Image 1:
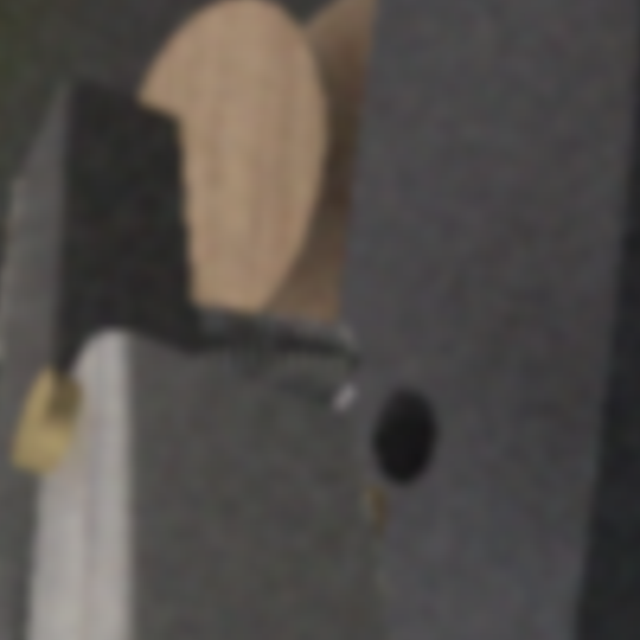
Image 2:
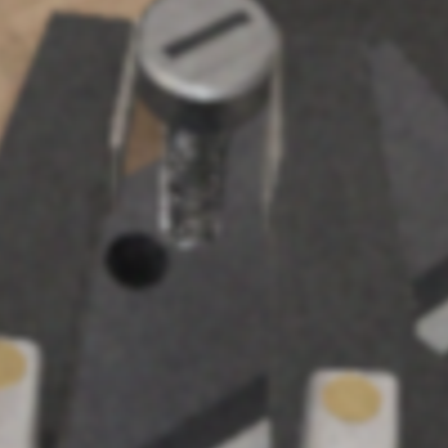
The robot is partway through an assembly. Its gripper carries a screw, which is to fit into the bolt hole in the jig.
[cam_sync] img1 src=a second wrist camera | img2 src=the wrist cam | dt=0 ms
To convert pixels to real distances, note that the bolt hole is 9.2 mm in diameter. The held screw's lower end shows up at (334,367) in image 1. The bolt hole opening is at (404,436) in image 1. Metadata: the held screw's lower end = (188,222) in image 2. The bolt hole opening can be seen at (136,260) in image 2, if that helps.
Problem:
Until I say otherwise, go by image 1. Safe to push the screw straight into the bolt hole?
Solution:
No. Tilt the screw's tail end 2 deg toward the camera, pivoting on its tip. Shift the screw 5 mm down in the image and 4 mm away from the camera. Then guide it straight in.
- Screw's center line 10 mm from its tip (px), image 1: (239,354)
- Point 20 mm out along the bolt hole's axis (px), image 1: (230,416)
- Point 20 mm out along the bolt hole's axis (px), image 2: (142,192)
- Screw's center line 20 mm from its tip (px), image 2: (196,140)
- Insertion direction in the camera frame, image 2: [-0.16, 0.58, 0.80]
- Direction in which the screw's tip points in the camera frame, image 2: [-0.13, 0.61, 0.78]
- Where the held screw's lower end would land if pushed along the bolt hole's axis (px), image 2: (182,262)
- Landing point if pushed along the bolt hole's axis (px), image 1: (437,382)
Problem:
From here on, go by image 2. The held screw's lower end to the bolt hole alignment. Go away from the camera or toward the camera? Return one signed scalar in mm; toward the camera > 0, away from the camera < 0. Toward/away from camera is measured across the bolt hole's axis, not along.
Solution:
1
